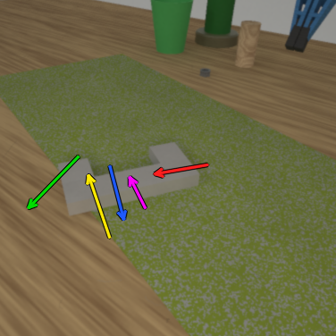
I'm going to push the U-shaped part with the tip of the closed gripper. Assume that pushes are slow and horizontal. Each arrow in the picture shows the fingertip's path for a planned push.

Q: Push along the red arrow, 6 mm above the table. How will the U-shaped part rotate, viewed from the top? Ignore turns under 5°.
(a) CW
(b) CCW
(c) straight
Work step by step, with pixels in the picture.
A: The push goes from [207, 164] to [155, 173].
In the picture, it goes mostly left.
The center of mass is at [129, 177].
The push's line passes through the center of mass.
Pushing left, through the center of mass, slides it with almost no turn.
Answer: c
